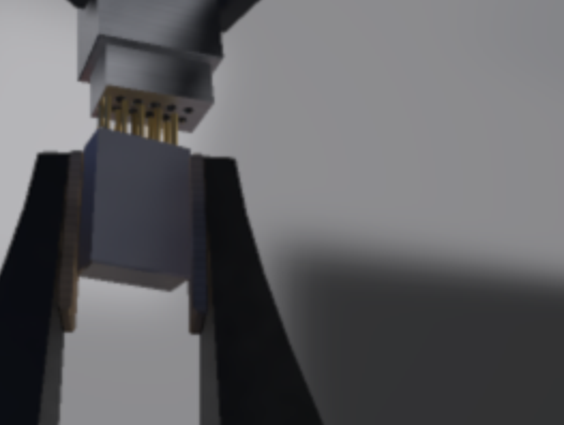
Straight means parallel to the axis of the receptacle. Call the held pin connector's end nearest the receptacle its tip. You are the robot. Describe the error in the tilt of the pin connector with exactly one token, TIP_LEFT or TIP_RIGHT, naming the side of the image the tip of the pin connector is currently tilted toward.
TIP_RIGHT

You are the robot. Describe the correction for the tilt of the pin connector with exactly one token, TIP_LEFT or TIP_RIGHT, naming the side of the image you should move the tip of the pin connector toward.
TIP_LEFT

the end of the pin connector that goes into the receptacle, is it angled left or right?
right

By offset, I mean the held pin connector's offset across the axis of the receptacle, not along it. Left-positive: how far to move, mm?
-2.0 mm

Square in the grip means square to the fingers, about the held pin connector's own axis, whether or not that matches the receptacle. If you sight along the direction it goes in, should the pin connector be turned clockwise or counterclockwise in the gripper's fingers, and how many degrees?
Counterclockwise, 22 degrees

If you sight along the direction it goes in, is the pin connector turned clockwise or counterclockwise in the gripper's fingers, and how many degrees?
Clockwise, 22 degrees

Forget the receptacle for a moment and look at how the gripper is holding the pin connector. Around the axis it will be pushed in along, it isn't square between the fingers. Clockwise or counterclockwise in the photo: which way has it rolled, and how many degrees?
clockwise, 22 degrees

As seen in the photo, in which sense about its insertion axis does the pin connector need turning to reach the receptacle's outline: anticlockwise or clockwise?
anticlockwise

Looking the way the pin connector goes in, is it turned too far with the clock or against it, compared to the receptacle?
With it

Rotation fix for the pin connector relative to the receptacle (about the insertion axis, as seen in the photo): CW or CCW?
CCW
